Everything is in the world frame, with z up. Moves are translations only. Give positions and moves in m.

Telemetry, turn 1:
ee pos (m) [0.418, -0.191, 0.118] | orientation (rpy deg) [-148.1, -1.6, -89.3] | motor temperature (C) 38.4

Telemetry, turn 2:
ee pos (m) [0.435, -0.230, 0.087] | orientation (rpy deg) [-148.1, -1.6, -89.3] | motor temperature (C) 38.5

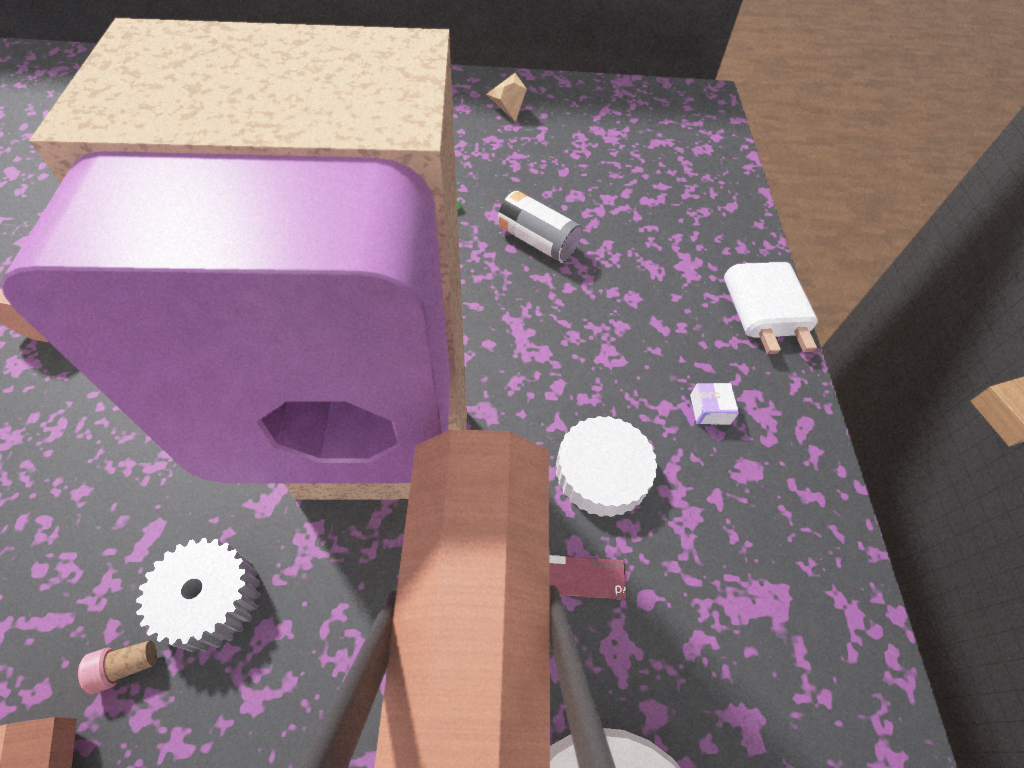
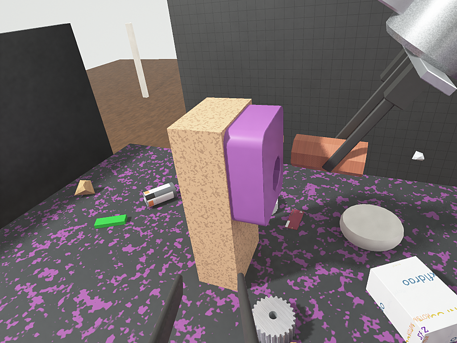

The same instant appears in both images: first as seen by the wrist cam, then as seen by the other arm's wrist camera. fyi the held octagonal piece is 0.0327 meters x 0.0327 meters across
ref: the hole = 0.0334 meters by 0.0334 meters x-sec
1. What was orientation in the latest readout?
[-148.1, -1.6, -89.3]
